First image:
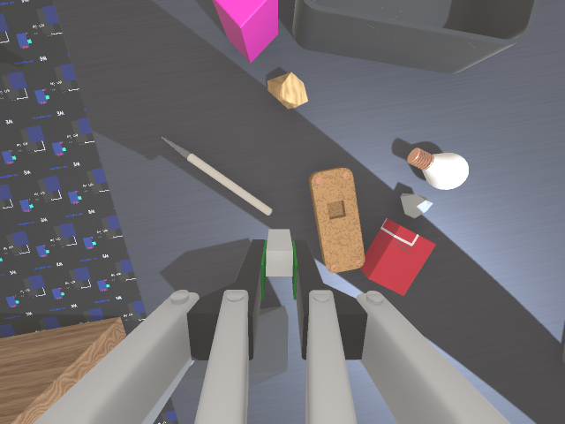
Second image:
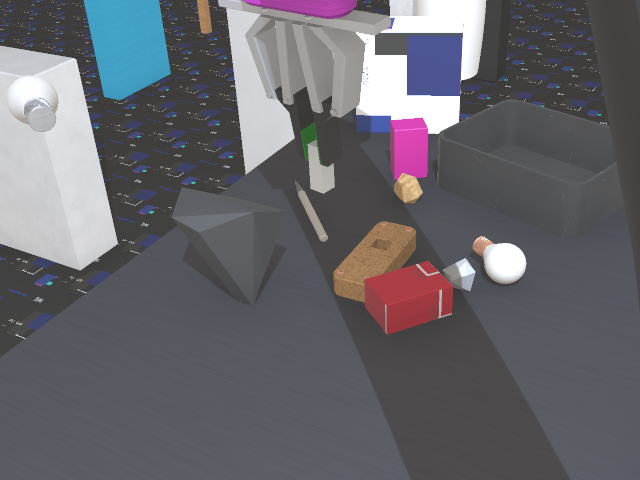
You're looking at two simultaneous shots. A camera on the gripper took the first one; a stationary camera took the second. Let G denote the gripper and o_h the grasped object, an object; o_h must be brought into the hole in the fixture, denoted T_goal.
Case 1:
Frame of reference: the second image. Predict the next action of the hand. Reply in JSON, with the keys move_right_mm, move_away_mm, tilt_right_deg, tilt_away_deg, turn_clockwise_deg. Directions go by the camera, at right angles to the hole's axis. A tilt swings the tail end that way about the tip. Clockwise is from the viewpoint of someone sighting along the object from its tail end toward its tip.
{"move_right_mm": 38.0, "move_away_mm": -18.6, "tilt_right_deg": 0, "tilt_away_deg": 0, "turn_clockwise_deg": -12}
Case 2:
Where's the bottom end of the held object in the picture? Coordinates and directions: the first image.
[279, 239]
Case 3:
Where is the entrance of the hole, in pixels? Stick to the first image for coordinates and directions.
[336, 210]
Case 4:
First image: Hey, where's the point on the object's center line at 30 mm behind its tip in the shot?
[279, 261]
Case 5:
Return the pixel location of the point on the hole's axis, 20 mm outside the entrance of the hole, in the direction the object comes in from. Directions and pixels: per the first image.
[344, 216]
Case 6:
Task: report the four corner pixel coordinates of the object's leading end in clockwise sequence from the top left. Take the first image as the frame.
[268, 229], [289, 229], [288, 248], [268, 248]
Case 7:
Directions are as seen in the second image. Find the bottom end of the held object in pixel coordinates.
[322, 187]
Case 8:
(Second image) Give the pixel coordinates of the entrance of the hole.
[381, 243]
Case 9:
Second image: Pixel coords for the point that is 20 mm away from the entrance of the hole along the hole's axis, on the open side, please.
[381, 218]
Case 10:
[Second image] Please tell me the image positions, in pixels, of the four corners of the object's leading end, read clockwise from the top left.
[310, 188], [321, 182], [334, 186], [323, 193]
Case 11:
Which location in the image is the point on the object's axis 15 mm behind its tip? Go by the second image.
[321, 167]
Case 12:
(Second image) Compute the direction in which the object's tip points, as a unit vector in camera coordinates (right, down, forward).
[0.05, 0.85, 0.53]
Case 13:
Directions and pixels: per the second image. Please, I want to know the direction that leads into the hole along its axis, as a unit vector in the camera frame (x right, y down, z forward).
[0.05, 0.85, 0.53]
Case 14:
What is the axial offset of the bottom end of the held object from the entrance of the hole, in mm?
34.4 mm
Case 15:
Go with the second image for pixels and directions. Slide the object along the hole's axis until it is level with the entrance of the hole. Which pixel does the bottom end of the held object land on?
[325, 231]
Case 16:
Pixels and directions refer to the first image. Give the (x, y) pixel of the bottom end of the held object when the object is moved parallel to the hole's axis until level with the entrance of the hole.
[278, 223]
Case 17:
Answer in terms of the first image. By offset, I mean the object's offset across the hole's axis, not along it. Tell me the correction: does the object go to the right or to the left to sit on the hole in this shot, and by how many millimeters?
To the right, 41.3 millimeters
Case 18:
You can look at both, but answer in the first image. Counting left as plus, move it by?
-41.3 mm
